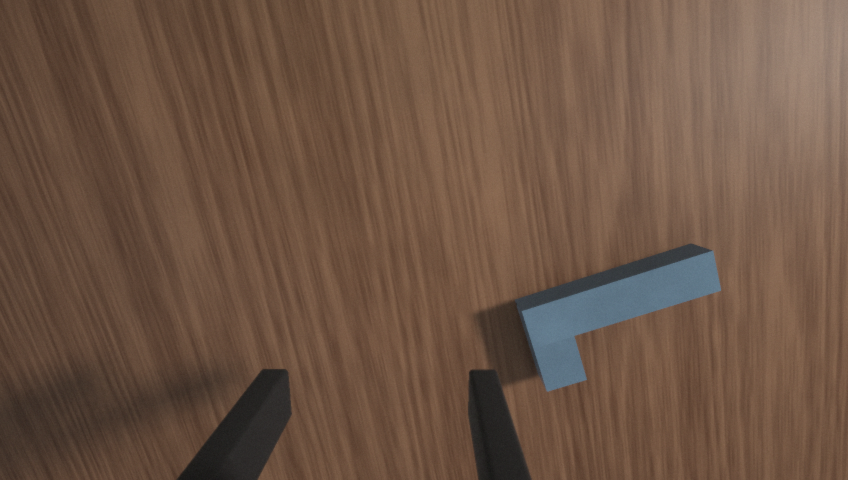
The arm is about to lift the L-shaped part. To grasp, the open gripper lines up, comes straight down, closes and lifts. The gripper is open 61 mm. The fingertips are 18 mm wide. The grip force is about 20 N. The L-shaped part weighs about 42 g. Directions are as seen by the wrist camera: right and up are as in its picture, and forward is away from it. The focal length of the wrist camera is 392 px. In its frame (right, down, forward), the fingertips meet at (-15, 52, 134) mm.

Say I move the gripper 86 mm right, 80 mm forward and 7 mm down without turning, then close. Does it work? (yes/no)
yes

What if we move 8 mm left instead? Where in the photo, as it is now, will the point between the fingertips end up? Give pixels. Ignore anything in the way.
(355, 393)

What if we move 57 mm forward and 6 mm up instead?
(392, 334)
